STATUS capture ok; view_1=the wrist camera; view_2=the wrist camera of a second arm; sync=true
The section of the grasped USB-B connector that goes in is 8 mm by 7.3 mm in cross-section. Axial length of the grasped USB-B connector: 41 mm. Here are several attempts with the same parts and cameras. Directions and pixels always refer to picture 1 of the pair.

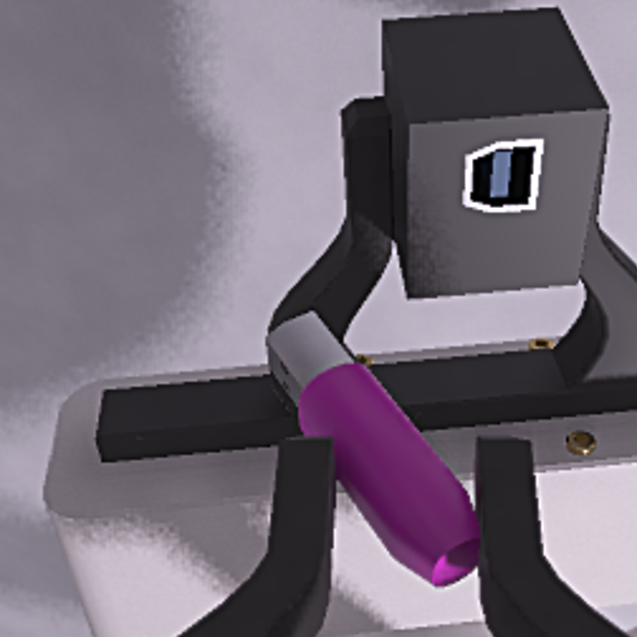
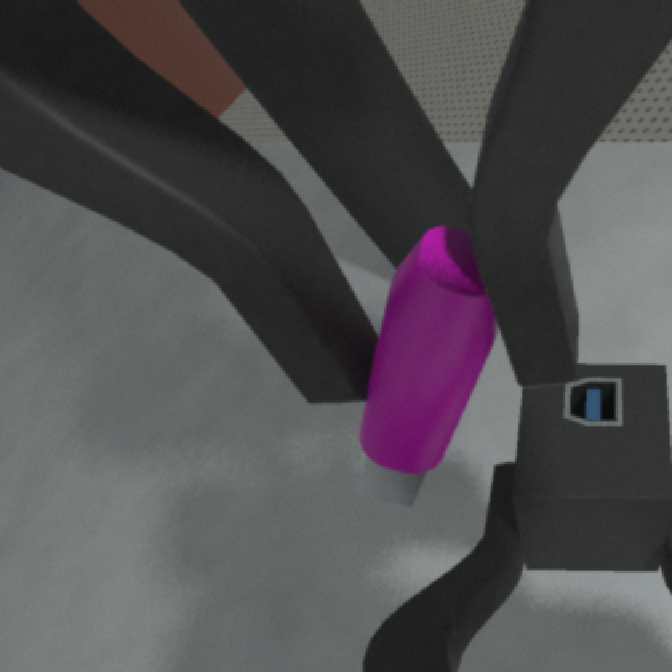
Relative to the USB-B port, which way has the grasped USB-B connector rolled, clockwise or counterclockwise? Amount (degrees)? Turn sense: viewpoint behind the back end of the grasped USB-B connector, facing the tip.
0 degrees

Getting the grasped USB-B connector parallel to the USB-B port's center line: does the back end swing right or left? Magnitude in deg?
23 degrees left

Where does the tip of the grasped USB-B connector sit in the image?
[290, 341]

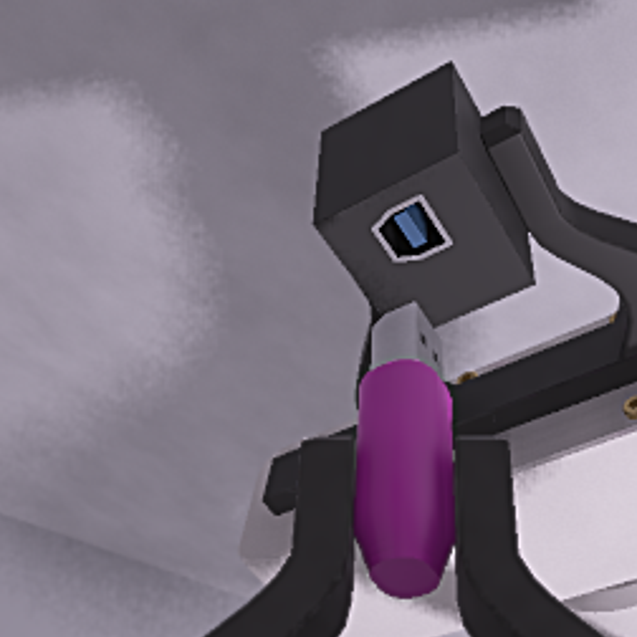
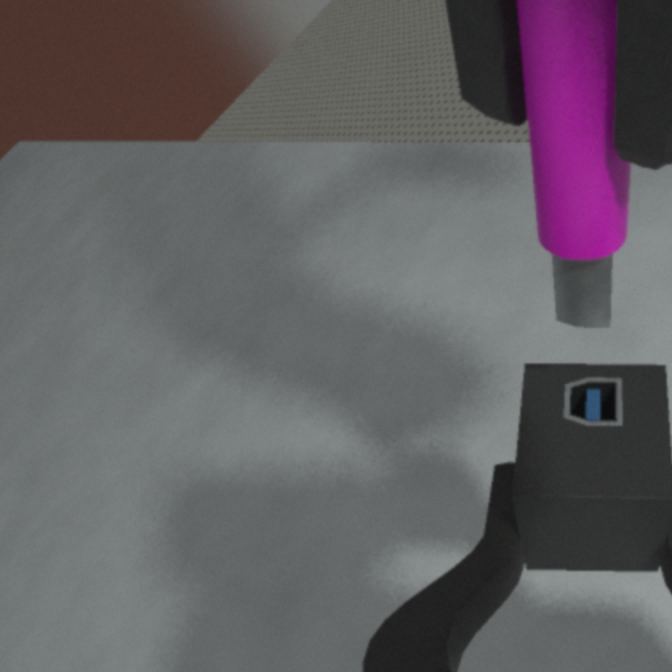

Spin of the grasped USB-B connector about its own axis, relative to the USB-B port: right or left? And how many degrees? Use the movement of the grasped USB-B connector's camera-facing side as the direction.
1 degree right

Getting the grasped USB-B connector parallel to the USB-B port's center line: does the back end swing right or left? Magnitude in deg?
0 degrees

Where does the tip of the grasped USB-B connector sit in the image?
[405, 330]

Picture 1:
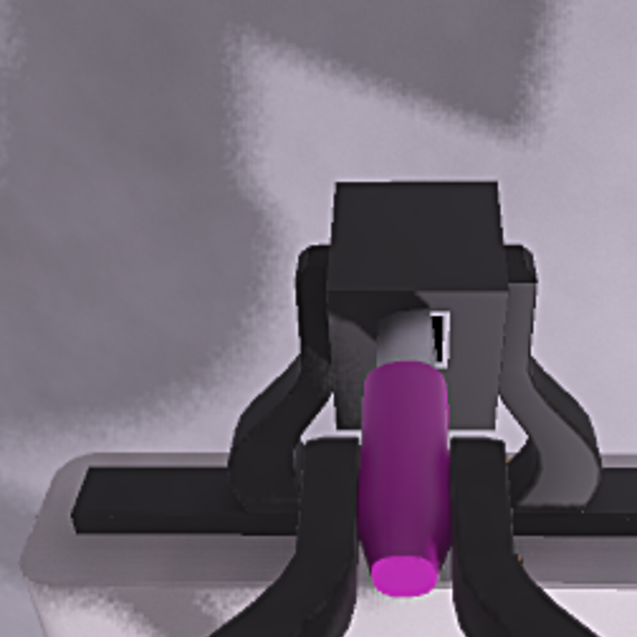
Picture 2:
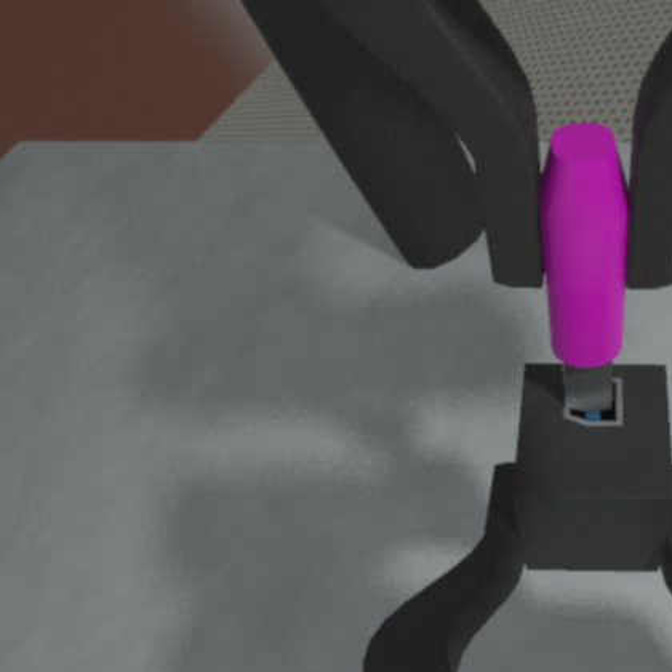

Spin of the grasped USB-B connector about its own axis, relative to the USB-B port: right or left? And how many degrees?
6 degrees left

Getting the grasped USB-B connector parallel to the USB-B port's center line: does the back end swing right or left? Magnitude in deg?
0 degrees

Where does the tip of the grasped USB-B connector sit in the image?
[406, 332]

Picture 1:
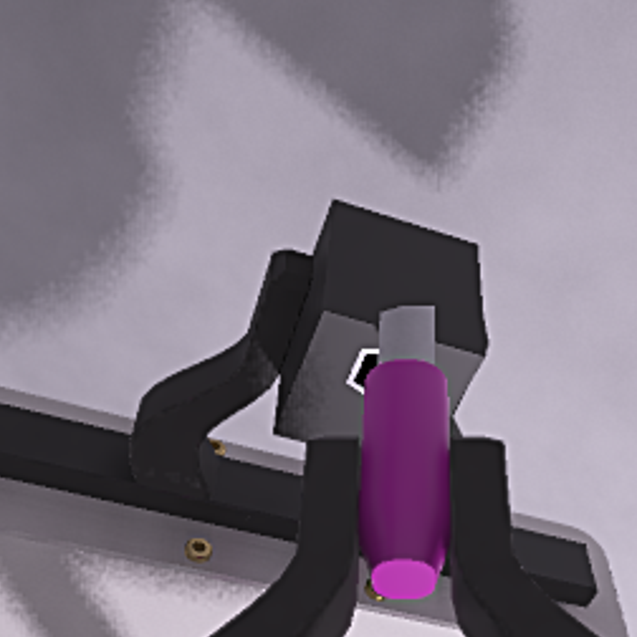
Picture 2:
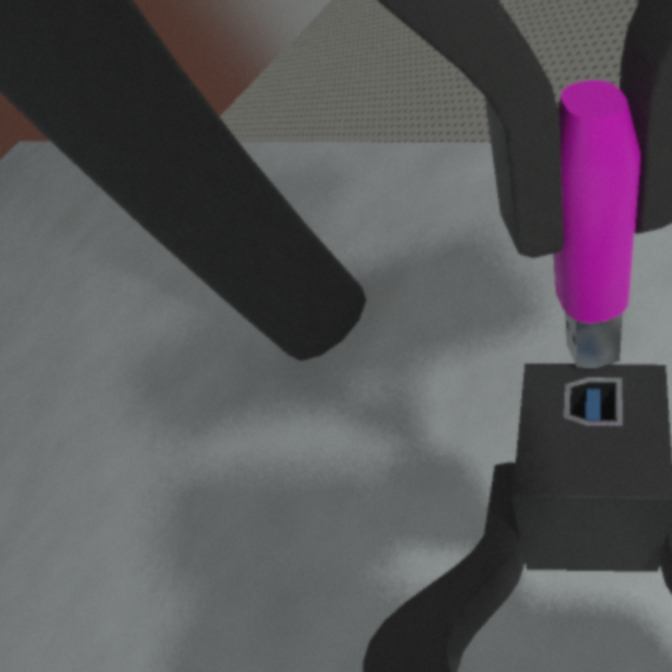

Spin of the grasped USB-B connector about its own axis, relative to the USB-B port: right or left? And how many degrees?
21 degrees left

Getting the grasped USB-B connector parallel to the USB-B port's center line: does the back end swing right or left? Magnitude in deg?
0 degrees

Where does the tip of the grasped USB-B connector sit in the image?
[407, 327]

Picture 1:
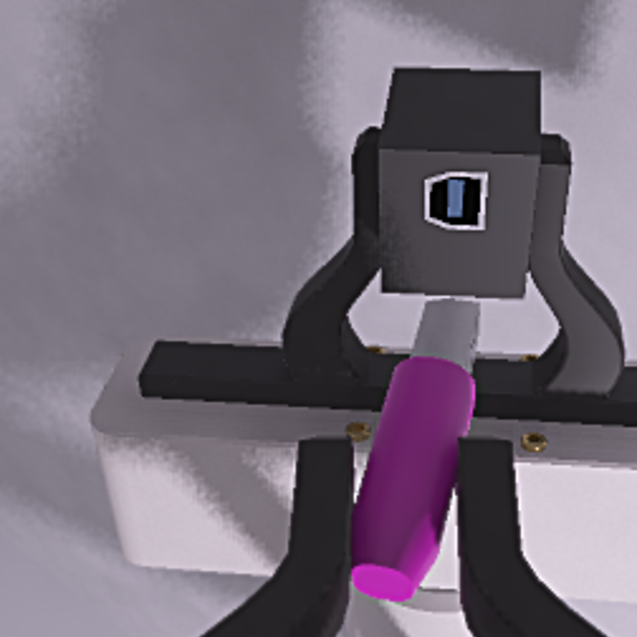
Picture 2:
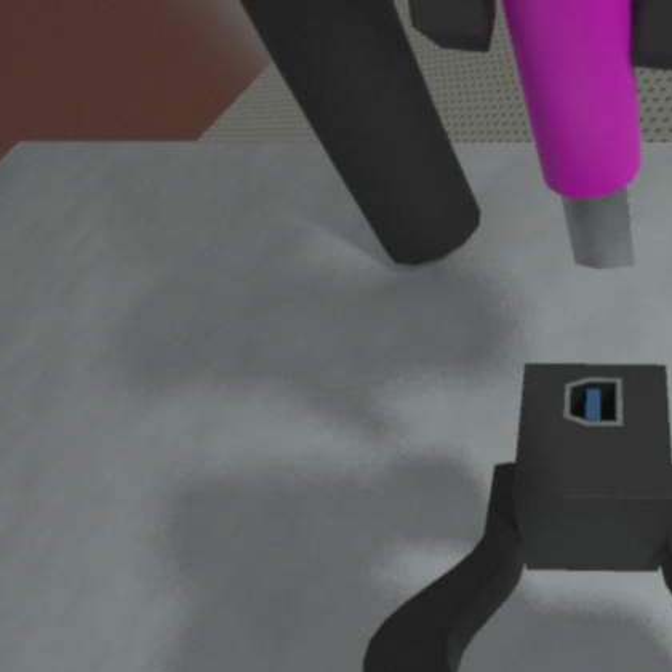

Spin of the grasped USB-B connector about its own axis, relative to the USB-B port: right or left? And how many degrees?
0 degrees

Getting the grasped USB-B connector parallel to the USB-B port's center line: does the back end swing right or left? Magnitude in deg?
7 degrees right

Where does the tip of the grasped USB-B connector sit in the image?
[452, 318]

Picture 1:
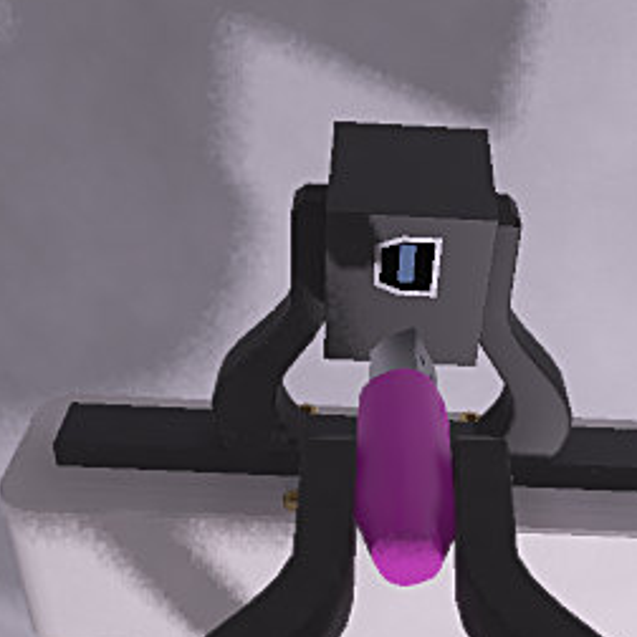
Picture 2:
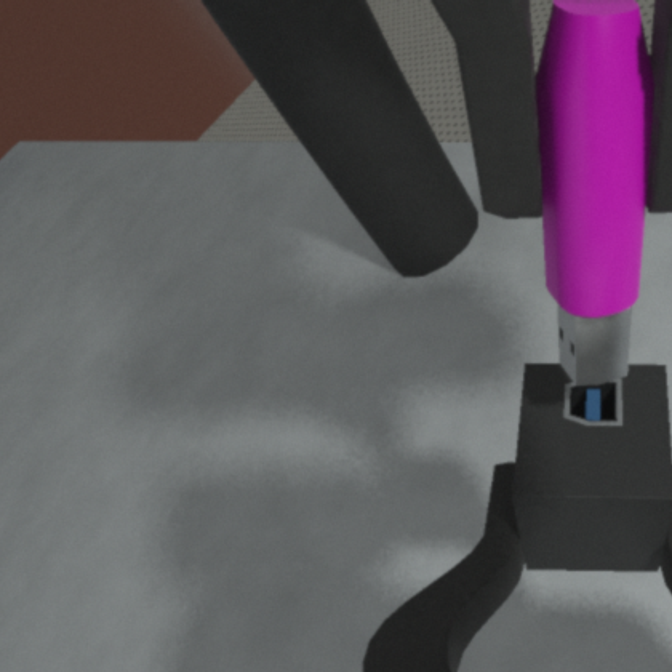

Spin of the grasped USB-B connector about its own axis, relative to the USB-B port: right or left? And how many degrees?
27 degrees left

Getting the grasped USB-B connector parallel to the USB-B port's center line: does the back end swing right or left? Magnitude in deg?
1 degree left

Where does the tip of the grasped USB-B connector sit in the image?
[401, 357]
